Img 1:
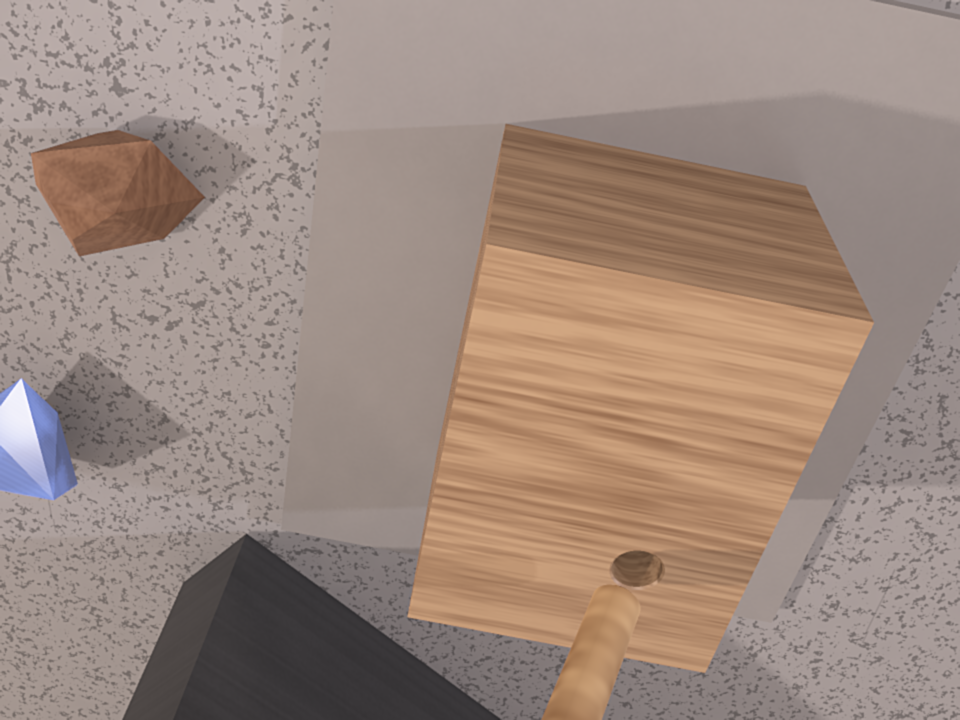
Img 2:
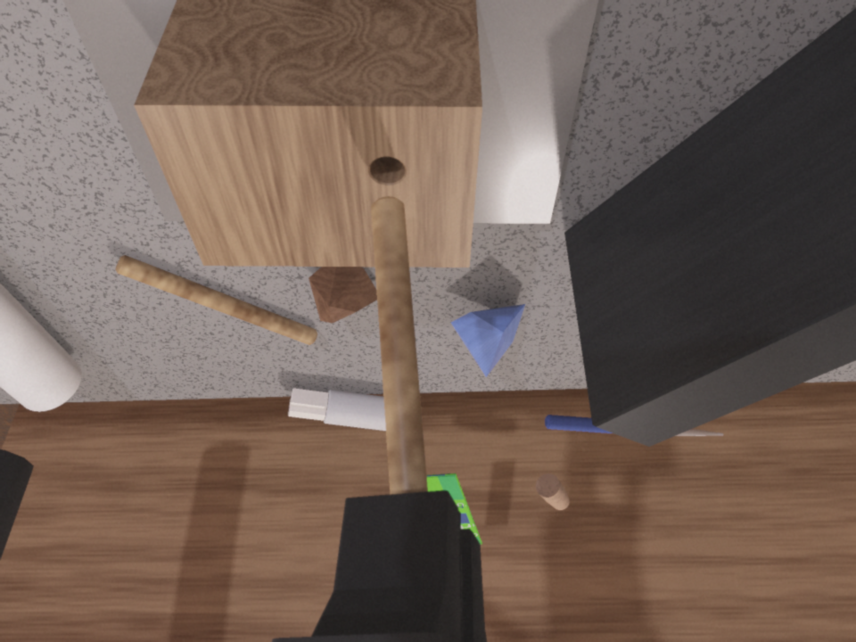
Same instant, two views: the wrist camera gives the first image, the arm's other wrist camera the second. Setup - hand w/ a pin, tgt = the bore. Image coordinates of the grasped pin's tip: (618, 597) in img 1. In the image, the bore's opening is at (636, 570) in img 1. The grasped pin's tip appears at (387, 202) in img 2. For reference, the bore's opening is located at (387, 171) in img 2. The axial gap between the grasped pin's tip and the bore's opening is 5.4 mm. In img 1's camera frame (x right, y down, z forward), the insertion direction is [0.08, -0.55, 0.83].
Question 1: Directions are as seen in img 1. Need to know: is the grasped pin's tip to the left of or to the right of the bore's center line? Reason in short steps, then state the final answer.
Tip at (618, 597), bore at (636, 570)
Gap along the axis ≈ 5.4 mm
Pushed straight in, it lands at (616, 567)
Its miss has a component of 19.9 px left
Scale that way ≈ 7.6 px/mm
Offset = 19.9 / 7.6 = 2.6 mm
=> Left
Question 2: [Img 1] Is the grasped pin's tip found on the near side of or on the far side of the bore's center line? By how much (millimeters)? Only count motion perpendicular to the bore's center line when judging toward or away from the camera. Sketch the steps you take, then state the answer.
Img 1: tip at (618, 597), bore at (636, 570)
Img 2: tip at (387, 202), bore at (387, 171)
Let g be the gap along the axis, d the offset away from img 1's camera, and s the offset to the right in img 1
s ≈ -2.6 mm
In img 1 it looks 3.3 mm out along the axis: 0.71 g + 0.7 d + 0.01 s = 3.3
In img 2 it looks 5.7 mm out along the axis: 0.68 g - 0.29 d - 0.67 s = 5.7
Solving: g = 5.5 mm, d = -0.8 mm
=> 0.8 mm to the near side
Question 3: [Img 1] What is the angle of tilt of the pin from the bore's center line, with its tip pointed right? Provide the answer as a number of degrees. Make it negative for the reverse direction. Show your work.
Tip at (618, 597)
10 mm back along its center line: (595, 657)
If it were straight, that would be at (621, 660)
The difference has a component of 26.2 px left
At about 8.38 px/mm, that's 26.2 / 8.38 = 3.1 mm
Its back end leans asin(3.1 / 10) = 18° that way, so its tip points right
=> 18
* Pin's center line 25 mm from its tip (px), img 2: (396, 328)
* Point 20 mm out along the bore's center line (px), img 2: (382, 251)
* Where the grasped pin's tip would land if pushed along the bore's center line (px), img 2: (388, 181)
